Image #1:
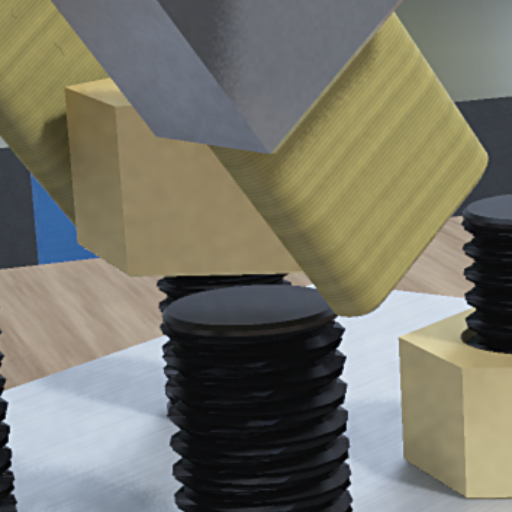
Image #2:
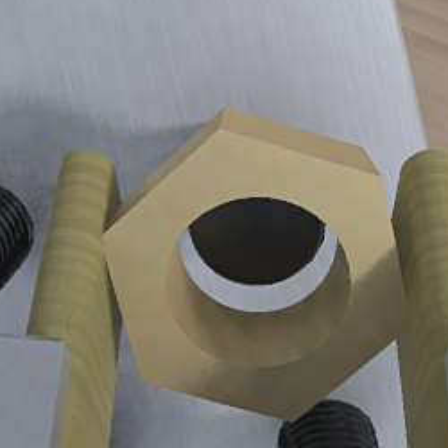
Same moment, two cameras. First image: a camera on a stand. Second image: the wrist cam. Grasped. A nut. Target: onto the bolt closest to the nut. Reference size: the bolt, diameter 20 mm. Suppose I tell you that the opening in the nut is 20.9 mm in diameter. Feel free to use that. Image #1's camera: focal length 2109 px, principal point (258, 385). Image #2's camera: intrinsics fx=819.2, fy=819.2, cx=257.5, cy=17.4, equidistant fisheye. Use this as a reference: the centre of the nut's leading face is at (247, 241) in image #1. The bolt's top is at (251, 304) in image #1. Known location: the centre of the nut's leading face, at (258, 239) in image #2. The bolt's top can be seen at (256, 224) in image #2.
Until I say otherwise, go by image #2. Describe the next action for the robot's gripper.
It's lined up and straight, so push it straight on.
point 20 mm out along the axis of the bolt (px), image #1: (239, 117)
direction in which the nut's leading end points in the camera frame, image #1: [0.06, 0.96, 0.27]
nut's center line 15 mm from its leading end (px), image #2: (258, 279)
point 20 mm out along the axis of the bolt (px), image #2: (256, 272)
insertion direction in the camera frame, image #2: [0.00, -0.04, 1.00]
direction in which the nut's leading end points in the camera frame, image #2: [0.00, -0.04, 1.00]
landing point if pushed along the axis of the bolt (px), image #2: (258, 225)
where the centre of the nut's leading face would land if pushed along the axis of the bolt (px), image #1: (251, 304)
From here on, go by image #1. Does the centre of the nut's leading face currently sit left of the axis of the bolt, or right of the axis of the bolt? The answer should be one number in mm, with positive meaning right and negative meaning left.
0
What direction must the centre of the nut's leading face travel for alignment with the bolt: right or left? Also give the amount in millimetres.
0 mm
